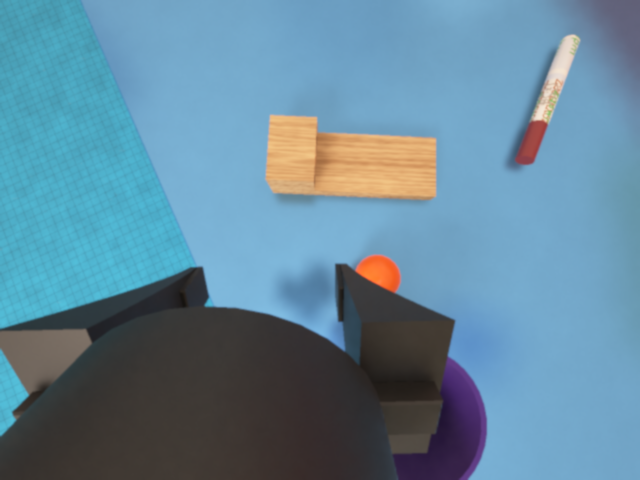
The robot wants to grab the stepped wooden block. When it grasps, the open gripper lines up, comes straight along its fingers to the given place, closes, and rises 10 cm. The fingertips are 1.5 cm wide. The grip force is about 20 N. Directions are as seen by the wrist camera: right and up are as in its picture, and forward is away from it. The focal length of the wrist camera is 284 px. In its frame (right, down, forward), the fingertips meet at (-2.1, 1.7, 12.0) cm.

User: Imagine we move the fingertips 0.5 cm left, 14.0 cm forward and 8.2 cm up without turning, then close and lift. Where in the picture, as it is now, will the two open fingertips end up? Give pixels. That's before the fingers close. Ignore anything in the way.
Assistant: (262, 169) and (321, 168)

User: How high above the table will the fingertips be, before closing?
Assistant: 2.6 cm

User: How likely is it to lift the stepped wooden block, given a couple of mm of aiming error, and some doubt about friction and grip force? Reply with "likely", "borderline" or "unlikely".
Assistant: likely

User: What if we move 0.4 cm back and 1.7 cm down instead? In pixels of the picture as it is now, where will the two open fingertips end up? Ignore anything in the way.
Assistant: (202, 324) and (335, 321)

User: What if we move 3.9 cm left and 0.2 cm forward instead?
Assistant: (118, 281) and (243, 278)

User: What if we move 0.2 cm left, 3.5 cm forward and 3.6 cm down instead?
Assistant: (227, 339) and (327, 337)

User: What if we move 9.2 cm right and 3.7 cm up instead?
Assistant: (425, 194) and (553, 192)
